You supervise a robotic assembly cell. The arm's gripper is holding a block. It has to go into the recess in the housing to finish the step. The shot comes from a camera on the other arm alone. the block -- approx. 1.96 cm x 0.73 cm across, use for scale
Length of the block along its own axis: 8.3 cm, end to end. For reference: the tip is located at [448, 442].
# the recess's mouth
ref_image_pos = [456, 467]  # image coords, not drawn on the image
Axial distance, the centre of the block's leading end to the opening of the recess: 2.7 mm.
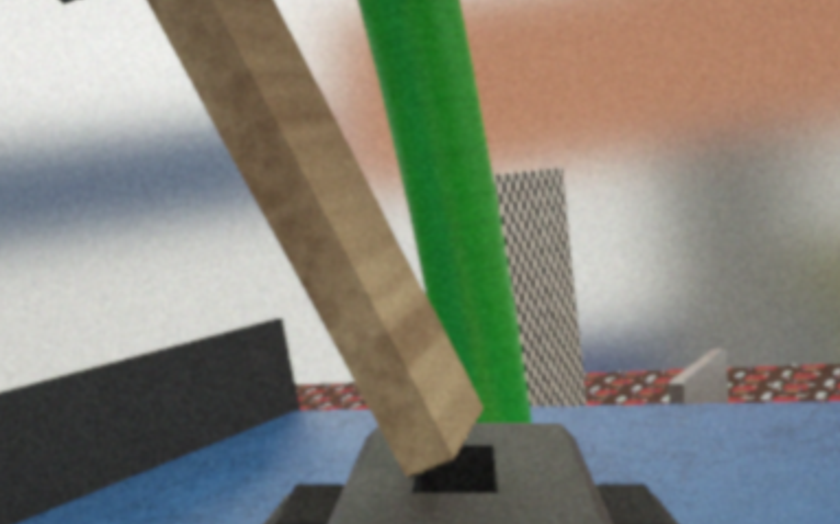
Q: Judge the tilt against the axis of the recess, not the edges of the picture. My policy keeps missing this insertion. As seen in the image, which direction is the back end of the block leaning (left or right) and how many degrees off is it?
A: Left, 27 degrees
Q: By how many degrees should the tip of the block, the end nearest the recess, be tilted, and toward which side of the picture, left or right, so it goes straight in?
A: 27° to the left
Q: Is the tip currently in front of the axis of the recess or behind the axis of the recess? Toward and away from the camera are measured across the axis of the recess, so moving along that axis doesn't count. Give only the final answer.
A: Behind
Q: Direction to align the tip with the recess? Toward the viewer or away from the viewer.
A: Toward
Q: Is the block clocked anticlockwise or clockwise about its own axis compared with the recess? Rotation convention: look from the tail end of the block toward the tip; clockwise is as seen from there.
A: Clockwise
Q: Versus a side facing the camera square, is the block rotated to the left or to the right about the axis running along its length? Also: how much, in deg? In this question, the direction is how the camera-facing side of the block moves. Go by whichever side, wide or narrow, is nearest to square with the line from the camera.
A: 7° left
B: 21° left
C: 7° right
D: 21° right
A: B
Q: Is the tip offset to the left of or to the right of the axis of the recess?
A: Left
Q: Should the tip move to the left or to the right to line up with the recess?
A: Right
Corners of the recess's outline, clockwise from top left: [420, 445], [493, 445], [498, 492], [411, 492]
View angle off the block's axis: 77°
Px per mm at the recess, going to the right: 7.3
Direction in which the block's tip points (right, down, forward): [0.46, 0.85, 0.26]
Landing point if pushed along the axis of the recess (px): [448, 460]
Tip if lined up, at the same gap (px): [456, 448]
